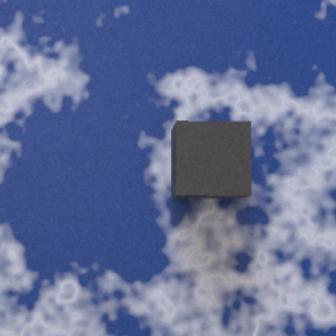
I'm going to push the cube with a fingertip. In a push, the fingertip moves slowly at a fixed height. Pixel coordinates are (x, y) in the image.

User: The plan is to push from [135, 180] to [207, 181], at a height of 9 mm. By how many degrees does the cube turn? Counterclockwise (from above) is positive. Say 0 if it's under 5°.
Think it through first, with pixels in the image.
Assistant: In the image, it goes mostly right.
The center of mass is at [209, 161].
The push's line passes below the center of mass.
Pushing right, below the center of mass, turns it counterclockwise.
Answer: 57
